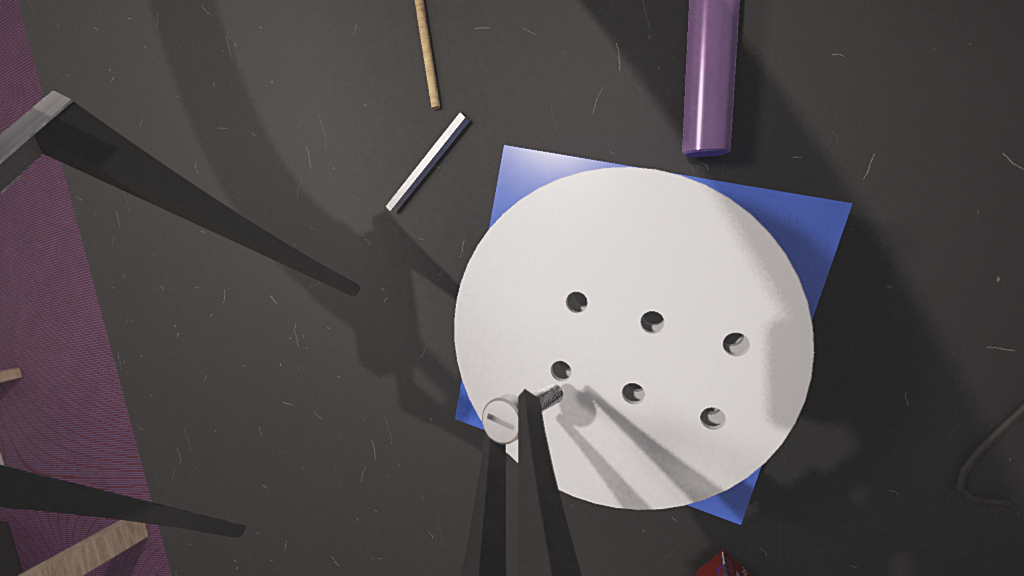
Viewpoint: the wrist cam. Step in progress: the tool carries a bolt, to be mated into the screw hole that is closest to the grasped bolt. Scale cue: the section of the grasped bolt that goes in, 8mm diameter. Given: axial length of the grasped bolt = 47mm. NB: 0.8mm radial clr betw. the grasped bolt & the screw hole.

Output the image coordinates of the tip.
(555, 393)
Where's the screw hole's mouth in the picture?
(560, 371)
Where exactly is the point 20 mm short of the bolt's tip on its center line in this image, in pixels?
(535, 403)
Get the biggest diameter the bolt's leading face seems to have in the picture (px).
19
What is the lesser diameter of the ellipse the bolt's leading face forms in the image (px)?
16
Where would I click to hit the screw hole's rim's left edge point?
(550, 369)
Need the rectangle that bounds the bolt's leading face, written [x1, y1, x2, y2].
[547, 384, 563, 402]
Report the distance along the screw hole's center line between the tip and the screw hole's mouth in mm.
12 mm
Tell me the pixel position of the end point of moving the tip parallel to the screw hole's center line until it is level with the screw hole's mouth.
(561, 383)
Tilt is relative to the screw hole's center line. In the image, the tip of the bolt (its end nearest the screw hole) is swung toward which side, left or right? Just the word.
right
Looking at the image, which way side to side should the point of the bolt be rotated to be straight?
Left
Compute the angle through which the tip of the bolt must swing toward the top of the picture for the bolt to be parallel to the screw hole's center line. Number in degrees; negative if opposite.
7.9
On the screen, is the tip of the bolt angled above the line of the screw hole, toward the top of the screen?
No
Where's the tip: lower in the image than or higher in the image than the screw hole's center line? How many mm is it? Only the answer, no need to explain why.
6 mm lower
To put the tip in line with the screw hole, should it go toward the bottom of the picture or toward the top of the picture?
Up
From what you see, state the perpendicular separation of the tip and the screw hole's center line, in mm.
6
